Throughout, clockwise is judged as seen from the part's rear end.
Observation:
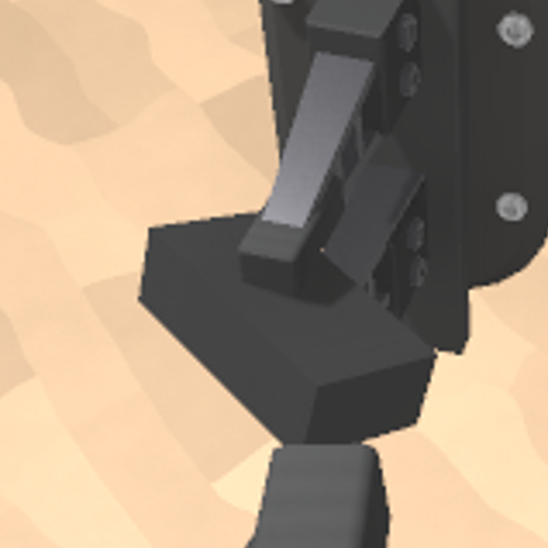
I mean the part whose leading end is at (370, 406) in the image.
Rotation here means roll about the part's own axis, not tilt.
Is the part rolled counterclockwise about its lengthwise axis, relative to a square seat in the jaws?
Yes
